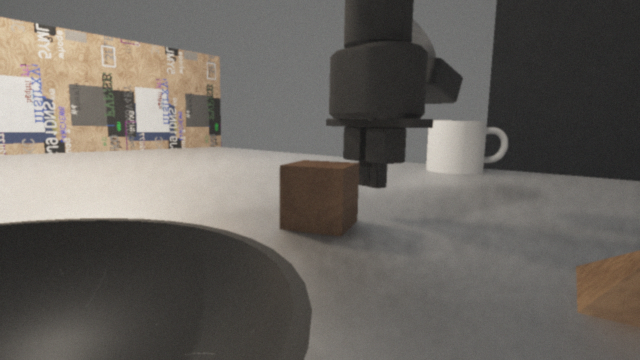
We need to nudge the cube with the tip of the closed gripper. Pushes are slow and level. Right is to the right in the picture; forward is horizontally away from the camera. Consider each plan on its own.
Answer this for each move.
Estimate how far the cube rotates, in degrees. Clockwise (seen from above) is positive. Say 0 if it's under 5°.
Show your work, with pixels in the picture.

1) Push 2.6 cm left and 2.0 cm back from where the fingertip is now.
Center of mass: [321, 194]
Path: [371, 186] to [338, 189]
The line of the push goes through the center of mass.
The fingertip meets that side 34° from head-on, so it slides along it, and the force ends up left of the center of mass.
That turns it clockwise.
Answer: 11

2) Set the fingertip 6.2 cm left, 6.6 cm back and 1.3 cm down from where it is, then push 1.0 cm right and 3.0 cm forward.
Center of mass: [321, 194]
Path: [281, 223] to [301, 212]
Looking along the push, its line passes 1.0 cm left of the center of mass.
Pushing on the left turns it clockwise.
Answer: 34
